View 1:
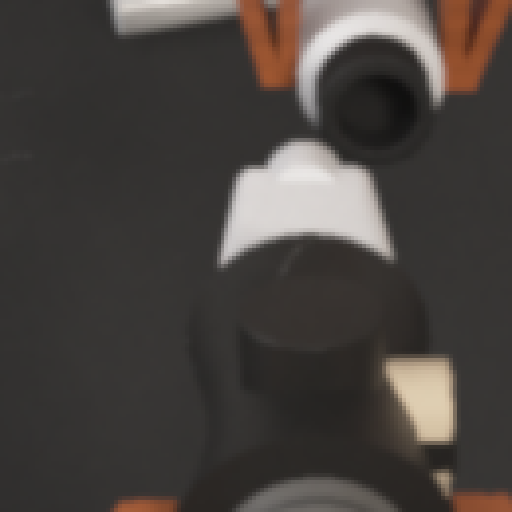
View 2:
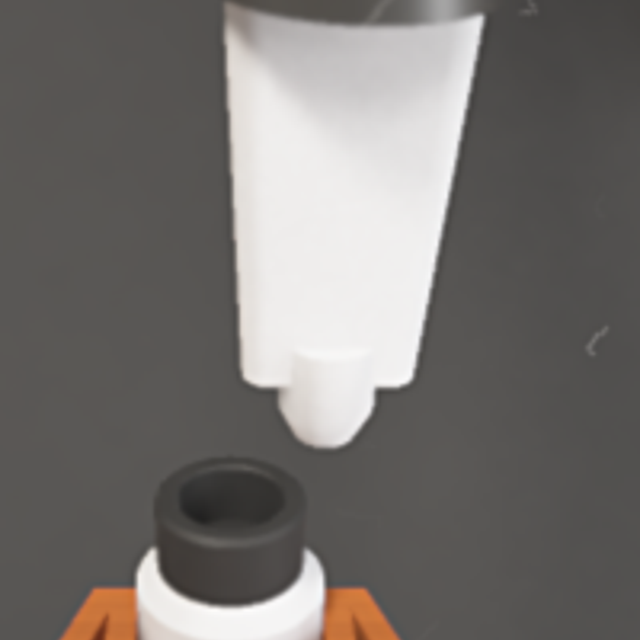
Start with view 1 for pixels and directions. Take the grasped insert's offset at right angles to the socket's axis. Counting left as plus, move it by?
-7 mm
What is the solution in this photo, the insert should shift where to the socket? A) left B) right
B
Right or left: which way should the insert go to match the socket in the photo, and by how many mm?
Right, 7 mm
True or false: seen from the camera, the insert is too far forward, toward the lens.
False
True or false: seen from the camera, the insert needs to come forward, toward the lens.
True
